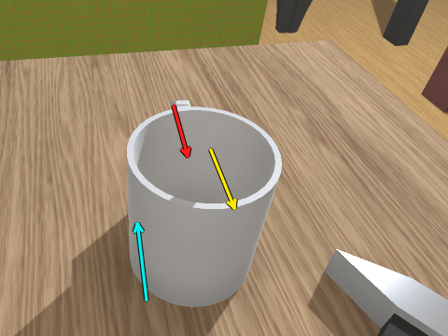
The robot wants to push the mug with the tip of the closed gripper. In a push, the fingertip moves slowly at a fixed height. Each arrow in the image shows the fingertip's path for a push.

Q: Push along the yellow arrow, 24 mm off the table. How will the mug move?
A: It slides, and turns clockwise by about 10° (seen from above).
